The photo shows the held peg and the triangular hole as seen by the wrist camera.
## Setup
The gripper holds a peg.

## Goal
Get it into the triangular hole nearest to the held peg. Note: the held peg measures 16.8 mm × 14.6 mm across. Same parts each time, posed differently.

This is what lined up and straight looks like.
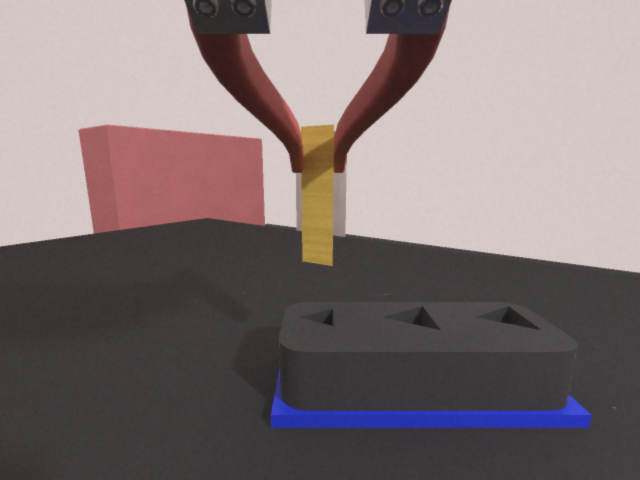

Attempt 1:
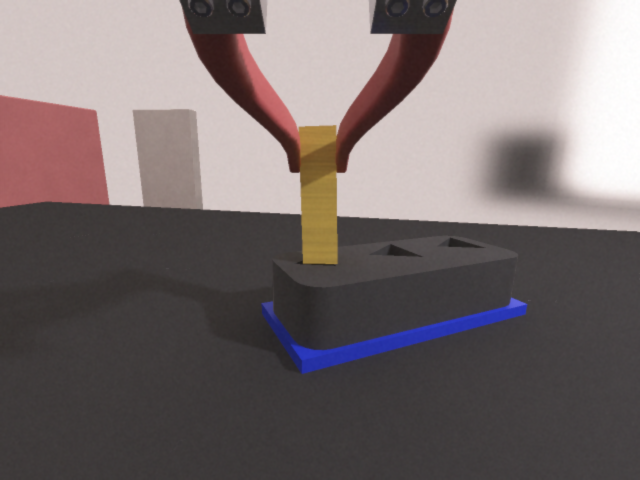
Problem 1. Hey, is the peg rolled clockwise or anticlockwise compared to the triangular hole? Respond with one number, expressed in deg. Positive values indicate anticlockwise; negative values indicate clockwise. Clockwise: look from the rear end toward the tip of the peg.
-2
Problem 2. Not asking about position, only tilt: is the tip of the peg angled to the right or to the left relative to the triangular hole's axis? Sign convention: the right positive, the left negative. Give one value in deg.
2
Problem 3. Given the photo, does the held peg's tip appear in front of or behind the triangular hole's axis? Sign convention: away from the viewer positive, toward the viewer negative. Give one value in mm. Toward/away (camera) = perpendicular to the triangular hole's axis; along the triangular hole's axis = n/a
-0.5
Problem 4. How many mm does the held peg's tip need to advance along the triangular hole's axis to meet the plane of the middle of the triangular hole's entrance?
0.5 mm

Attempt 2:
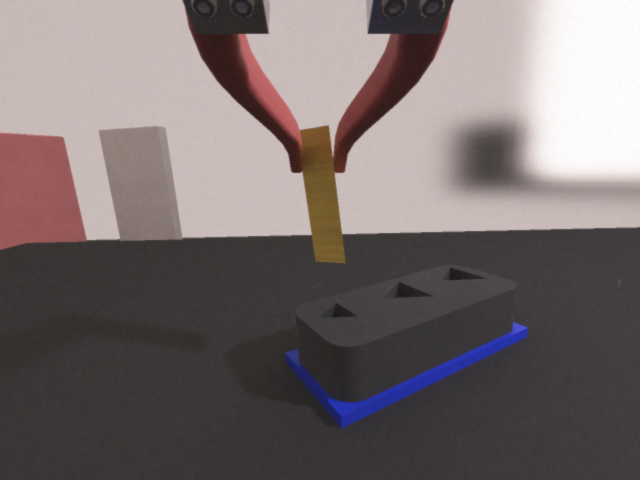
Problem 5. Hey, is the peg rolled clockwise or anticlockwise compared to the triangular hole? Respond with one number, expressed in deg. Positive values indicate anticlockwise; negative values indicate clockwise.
-29
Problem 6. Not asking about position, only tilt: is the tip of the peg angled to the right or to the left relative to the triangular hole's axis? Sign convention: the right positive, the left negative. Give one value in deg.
5
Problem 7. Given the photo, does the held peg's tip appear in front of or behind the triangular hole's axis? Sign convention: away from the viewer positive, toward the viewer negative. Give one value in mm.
-1.8
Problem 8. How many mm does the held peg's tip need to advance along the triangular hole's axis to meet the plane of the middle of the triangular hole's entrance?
30.1 mm
